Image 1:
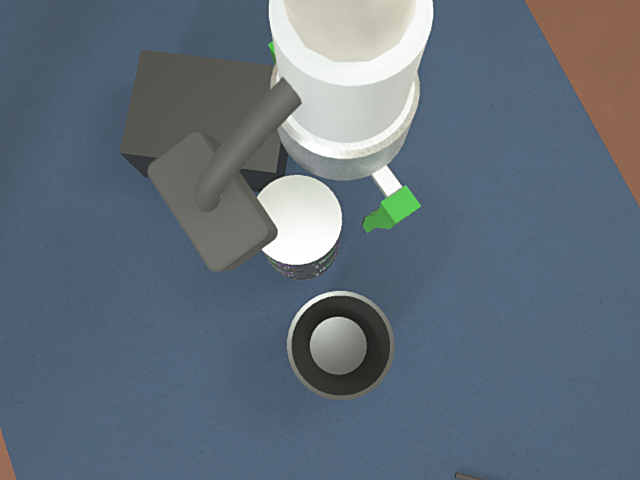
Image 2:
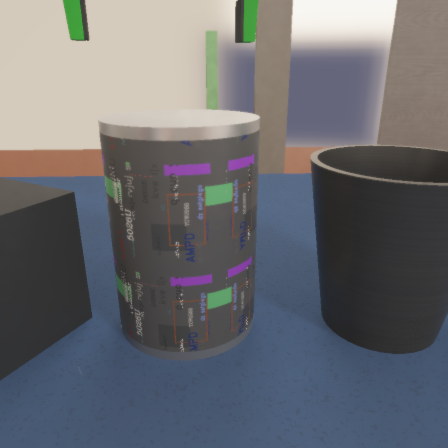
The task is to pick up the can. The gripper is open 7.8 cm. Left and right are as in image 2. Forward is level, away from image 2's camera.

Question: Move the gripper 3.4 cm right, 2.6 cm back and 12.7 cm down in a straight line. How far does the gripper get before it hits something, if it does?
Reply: About 5.2 cm
